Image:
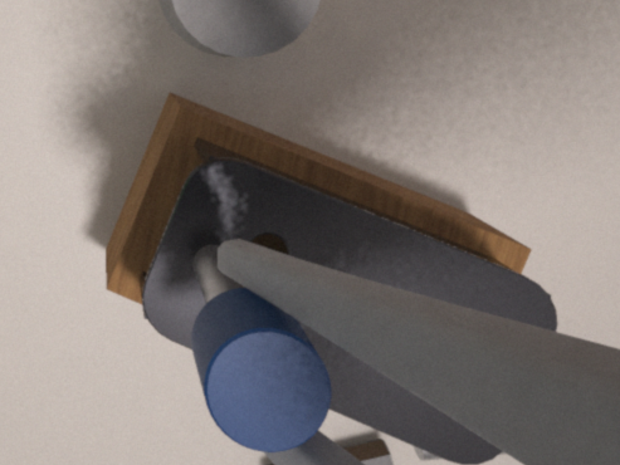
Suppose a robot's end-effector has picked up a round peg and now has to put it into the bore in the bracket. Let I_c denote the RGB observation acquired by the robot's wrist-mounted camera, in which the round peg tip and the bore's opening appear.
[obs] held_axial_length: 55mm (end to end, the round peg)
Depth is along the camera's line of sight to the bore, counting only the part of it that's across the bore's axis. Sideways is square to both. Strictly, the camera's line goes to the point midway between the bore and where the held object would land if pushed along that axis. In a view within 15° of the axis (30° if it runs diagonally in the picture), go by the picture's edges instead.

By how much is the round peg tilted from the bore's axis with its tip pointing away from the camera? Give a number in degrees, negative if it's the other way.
0
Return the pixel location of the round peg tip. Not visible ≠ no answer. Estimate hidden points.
[213, 264]
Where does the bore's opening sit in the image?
[268, 255]
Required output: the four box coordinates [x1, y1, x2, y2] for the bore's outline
[247, 234, 289, 275]
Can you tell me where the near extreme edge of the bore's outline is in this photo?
[258, 237]
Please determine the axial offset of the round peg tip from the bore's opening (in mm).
6.7 mm
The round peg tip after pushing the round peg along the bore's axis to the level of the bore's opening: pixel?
[209, 254]
